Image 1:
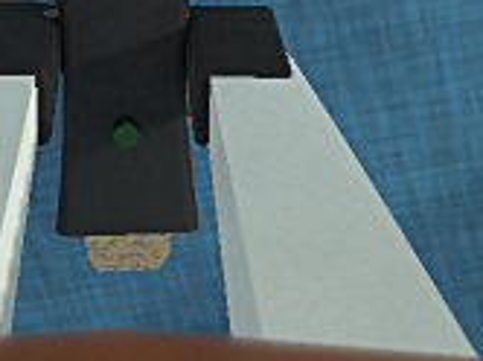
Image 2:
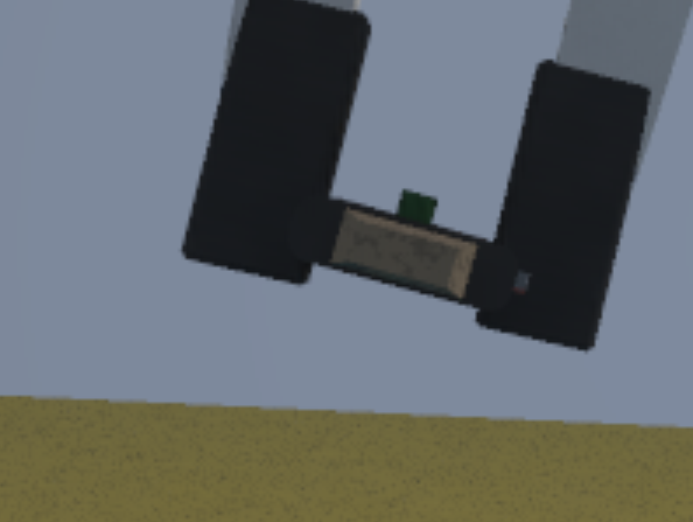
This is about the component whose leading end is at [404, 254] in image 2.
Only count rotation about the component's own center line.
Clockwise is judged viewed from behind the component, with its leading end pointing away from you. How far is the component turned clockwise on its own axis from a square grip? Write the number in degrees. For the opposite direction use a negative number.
-2
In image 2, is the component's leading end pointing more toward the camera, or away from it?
toward
